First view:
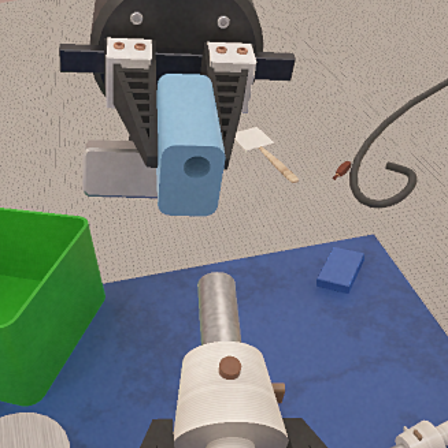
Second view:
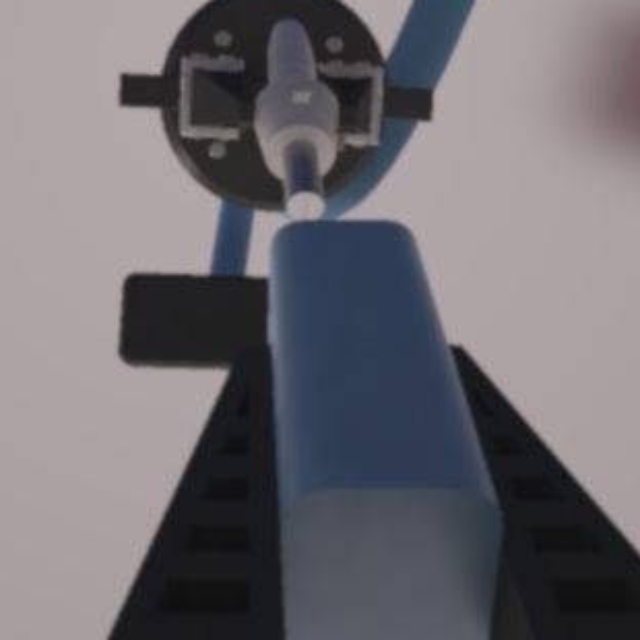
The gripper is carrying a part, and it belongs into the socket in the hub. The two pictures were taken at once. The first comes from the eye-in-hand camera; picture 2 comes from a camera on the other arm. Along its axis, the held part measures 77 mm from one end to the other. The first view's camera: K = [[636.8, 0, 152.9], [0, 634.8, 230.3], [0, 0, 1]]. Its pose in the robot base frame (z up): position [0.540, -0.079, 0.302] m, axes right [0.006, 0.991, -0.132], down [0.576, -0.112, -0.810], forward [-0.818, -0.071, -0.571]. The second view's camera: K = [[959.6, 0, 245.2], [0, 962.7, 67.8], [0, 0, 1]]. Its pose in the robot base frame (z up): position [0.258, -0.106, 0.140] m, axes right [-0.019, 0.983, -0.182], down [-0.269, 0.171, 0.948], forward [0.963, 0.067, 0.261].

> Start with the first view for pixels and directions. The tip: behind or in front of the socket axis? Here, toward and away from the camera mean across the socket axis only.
in front

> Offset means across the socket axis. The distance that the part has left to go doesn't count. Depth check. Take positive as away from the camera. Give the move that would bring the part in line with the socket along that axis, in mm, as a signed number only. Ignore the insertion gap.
+15.3

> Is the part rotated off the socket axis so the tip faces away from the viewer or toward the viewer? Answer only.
toward
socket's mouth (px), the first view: (196, 167)
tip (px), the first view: (216, 282)
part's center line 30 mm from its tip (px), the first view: (227, 418)
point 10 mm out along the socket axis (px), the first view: (199, 187)
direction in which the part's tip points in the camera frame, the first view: [0.00, -0.75, 0.66]
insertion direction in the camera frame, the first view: [-0.02, -0.66, 0.75]
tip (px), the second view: (305, 207)
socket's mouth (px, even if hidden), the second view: (349, 343)
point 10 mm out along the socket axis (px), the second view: (342, 299)
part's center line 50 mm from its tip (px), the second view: (292, 82)
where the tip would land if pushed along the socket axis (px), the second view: (331, 433)
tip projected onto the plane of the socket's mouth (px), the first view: (195, 123)

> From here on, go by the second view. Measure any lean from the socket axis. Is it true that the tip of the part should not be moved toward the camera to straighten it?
No
